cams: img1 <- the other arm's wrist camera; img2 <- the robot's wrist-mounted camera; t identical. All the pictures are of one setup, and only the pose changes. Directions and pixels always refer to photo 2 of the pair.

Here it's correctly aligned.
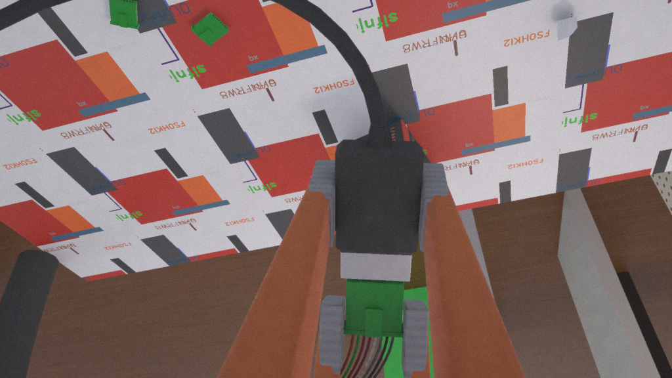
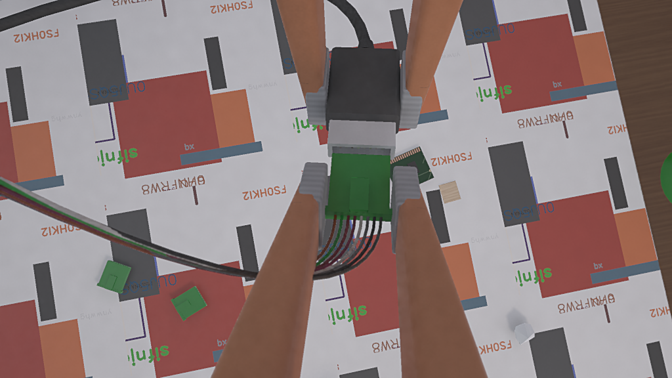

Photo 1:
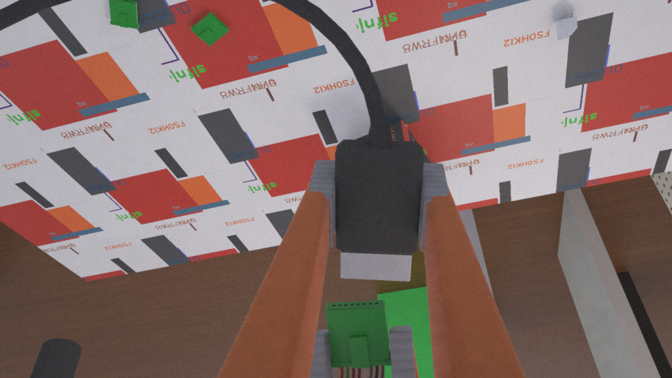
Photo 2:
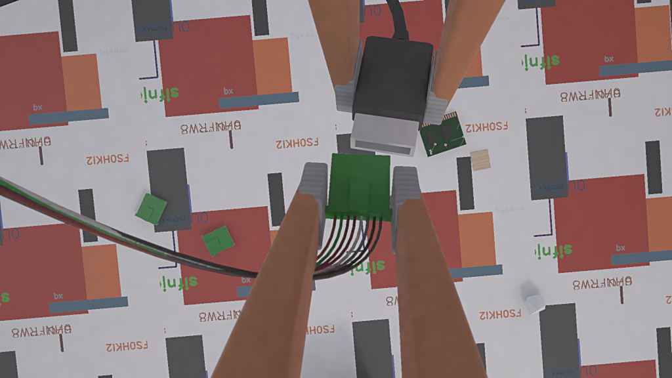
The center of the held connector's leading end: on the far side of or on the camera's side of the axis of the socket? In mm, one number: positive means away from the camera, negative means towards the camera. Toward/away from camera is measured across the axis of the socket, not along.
-5.9
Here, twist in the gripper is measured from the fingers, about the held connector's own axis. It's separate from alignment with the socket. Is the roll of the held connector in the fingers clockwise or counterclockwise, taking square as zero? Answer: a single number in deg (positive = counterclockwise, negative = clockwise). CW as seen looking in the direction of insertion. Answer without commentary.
0.0
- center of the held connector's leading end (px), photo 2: (360, 157)
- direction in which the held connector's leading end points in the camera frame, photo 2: [0.06, -0.85, 0.52]
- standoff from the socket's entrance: 8.4 mm
